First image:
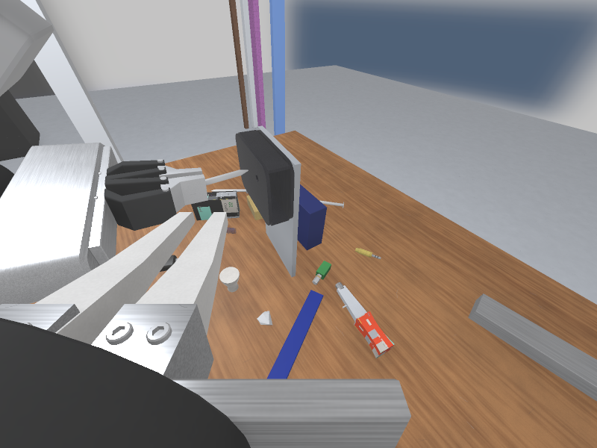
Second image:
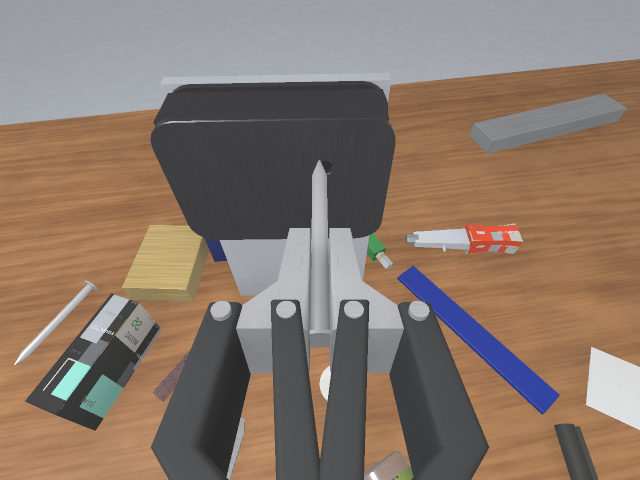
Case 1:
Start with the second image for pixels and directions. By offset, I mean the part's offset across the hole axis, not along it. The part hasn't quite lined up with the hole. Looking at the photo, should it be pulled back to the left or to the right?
It should be pulled back to the right.

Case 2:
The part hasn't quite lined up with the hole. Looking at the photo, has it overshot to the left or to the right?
It has overshot to the left.

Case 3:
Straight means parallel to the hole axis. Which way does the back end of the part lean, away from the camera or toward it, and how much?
Away from the camera, 4 degrees.

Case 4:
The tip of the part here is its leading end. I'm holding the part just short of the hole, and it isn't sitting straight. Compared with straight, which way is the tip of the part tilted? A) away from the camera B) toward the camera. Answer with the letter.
B

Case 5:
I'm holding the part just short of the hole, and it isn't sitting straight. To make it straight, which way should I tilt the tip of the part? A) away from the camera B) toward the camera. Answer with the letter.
A

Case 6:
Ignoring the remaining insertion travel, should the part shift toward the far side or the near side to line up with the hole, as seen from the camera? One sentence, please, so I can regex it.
It should shift toward the far side.

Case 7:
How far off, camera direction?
9.5 mm too close to the camera.

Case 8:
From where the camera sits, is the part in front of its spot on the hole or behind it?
in front
